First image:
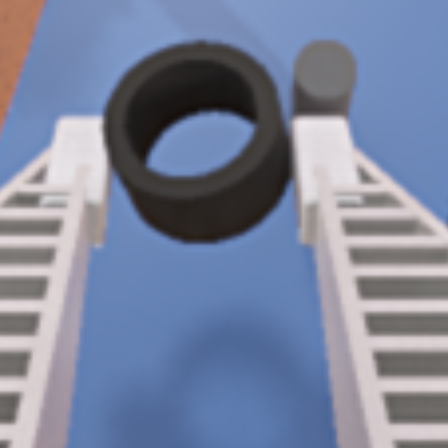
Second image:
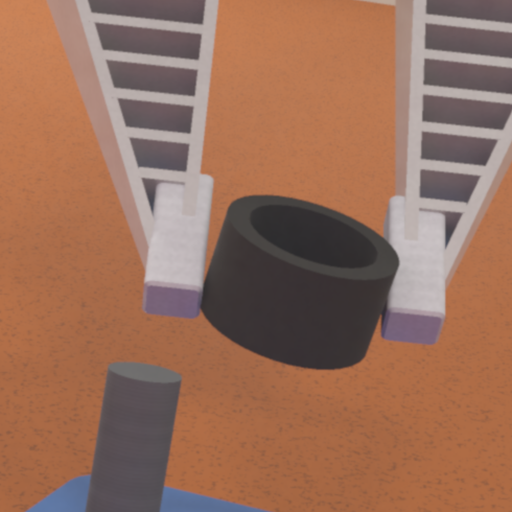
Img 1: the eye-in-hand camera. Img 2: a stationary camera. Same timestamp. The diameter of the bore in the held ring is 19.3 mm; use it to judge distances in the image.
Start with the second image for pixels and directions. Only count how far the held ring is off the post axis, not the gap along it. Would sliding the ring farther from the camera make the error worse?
Yes
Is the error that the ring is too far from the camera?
Yes
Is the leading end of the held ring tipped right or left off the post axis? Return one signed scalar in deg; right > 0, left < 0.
-8
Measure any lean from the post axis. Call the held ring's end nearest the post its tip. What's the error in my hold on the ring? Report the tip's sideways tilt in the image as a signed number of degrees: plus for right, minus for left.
-8°
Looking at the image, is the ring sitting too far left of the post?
No
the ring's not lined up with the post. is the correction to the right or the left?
to the left
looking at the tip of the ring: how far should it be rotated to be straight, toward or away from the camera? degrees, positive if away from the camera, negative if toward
-13°
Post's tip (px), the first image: [325, 68]
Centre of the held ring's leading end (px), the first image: [208, 167]
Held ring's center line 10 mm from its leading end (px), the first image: [196, 133]
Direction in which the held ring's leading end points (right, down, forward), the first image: [0.18, 0.56, 0.81]
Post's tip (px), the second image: [145, 372]
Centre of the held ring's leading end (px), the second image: [282, 325]
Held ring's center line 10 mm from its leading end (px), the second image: [303, 265]
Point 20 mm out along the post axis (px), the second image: [168, 230]
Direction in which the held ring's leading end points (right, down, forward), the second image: [-0.27, 0.86, 0.42]
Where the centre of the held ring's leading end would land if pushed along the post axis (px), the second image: [275, 364]
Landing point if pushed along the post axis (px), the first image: [210, 177]
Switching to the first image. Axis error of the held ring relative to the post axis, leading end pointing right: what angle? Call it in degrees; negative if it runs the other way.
8
